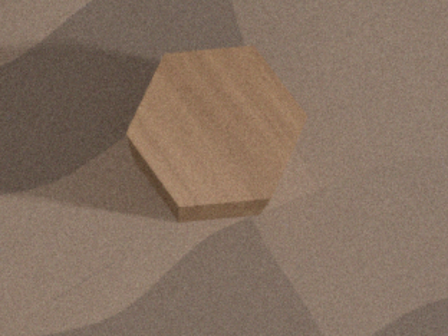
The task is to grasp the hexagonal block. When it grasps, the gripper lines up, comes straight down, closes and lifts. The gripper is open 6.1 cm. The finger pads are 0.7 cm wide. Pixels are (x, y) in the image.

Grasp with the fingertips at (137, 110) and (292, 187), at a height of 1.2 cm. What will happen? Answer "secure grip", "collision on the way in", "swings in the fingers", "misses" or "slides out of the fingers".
secure grip
